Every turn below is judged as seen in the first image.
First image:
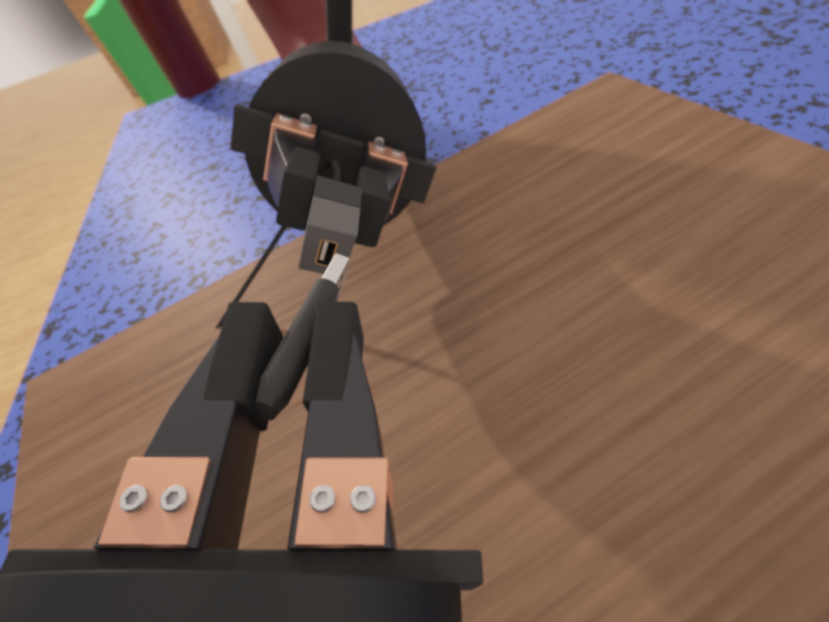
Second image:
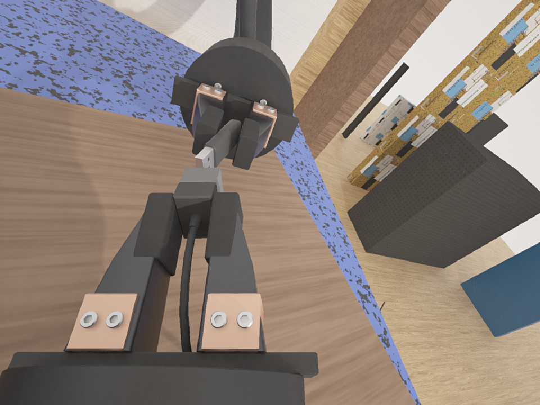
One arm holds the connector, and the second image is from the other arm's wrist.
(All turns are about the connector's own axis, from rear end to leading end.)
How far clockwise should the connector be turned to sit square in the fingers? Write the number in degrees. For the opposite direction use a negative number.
-15

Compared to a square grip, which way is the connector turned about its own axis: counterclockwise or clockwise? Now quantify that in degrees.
15° clockwise
